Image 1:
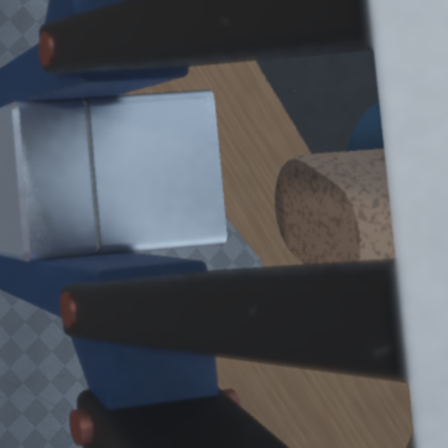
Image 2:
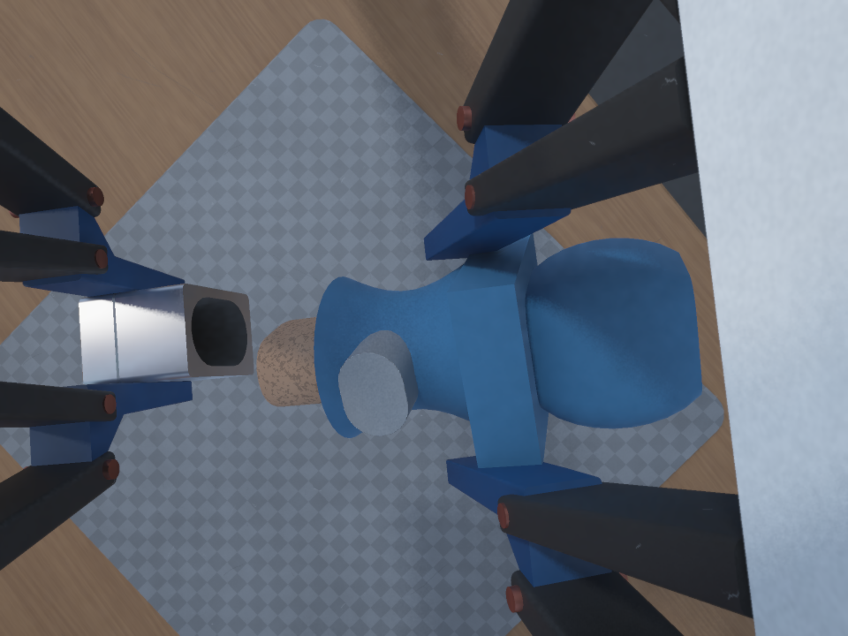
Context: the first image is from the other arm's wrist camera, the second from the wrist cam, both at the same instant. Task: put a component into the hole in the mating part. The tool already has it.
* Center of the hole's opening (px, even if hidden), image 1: (177, 169)
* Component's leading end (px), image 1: (314, 221)
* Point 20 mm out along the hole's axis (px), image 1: (286, 161)
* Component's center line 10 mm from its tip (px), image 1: (368, 216)
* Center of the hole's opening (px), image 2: (221, 332)
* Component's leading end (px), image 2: (280, 362)
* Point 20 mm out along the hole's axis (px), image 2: (287, 324)
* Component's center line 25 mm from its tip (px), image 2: (371, 353)
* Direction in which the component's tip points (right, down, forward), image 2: [-0.96, 0.11, 0.25]
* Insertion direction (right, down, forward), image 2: [-0.96, 0.11, 0.25]
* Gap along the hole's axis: 20 mm
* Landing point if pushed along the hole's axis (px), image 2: (210, 370)
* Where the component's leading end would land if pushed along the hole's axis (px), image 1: (199, 231)

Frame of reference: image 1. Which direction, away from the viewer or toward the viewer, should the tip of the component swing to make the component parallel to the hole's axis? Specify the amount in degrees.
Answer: 0 degrees

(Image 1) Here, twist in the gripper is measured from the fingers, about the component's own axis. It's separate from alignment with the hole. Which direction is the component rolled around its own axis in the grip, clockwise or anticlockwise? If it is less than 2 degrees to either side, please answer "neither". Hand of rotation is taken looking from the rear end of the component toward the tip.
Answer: Anticlockwise

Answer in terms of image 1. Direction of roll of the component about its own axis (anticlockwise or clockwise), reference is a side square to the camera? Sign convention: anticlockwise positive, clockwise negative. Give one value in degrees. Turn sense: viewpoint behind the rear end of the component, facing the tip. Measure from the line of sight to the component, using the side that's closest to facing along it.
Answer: 26

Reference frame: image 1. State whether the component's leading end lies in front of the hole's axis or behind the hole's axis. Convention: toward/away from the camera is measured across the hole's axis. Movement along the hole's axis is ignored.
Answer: In front

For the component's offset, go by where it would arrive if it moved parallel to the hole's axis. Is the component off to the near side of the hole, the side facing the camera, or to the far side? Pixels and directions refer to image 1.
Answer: near

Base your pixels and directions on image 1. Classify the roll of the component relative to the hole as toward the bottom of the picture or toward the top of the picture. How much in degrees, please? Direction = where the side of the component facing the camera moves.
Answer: 22 degrees down
